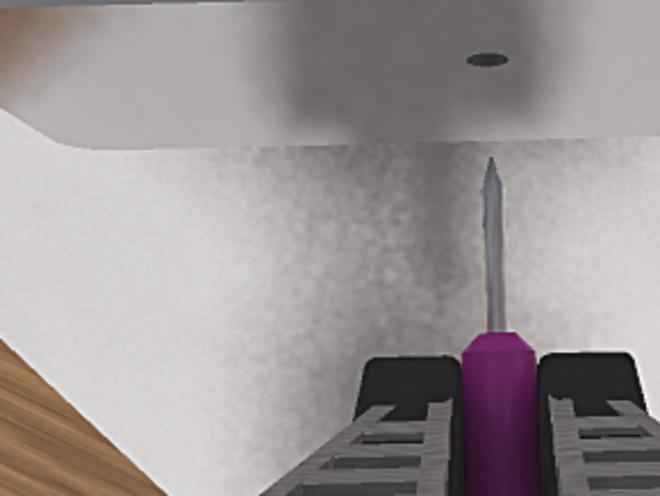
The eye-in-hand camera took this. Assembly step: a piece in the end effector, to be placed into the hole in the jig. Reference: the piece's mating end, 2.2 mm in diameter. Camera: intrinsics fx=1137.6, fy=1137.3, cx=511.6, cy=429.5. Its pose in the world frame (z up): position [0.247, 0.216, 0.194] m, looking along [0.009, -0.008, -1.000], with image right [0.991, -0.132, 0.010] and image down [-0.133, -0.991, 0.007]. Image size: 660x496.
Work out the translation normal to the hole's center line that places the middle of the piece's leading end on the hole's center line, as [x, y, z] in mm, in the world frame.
[-0.1, 0.0, -1.0]

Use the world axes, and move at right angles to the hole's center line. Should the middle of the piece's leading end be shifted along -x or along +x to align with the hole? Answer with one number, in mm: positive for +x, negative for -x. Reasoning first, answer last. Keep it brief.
Move right ≈ -0.1 mm, along [0.99, -0.10, 0.00]
Move to the far side ≈ 1.0 mm, along [0.00, 0.00, -1.00]
x: -0.1 × 0.99 + 1.0 × 0.0 = -0.1 mm
Answer: -0.1

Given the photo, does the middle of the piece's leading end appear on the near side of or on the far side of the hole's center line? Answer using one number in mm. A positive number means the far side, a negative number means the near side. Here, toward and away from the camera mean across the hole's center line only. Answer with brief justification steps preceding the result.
Tip at (491, 157), hole at (487, 60)
Gap along the axis ≈ 9.8 mm
Pushed straight in, it lands at (488, 57)
Its miss has a component of 3.1 px to the near side
Scale that way ≈ 3.23 px/mm
Offset = 3.1 / 3.23 = 1.0 mm
Answer: -1.0

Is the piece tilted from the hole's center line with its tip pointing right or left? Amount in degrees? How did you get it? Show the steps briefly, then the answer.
Tip at (491, 157)
30 mm back along its center line: (502, 460)
If it were straight, that would be at (500, 460)
The difference has a component of 2.1 px right
At about 10.12 px/mm, that's 2.1 / 10.12 = 0.2 mm
Its tail end leans asin(0.2 / 30) = 0° that way
Answer: 0°

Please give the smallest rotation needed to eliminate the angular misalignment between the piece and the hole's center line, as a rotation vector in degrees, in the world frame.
[0, 0, 0]

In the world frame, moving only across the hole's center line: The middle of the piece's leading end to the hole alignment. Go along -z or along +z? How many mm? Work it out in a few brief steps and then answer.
Move right ≈ -0.1 mm, along [0.99, -0.10, 0.00]
Move to the far side ≈ 1.0 mm, along [0.00, 0.00, -1.00]
z: -0.1 × 0.0 + 1.0 × -1.0 = -1.0 mm
Answer: -z, 1.0 mm

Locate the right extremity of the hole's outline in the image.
(508, 59)

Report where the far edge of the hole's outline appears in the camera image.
(487, 66)

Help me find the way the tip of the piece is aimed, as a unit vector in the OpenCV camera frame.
[-0.04, -1.00, -0.01]

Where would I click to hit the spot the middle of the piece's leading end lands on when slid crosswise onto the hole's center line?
(490, 159)

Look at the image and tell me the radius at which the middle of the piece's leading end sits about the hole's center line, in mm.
1.0 mm
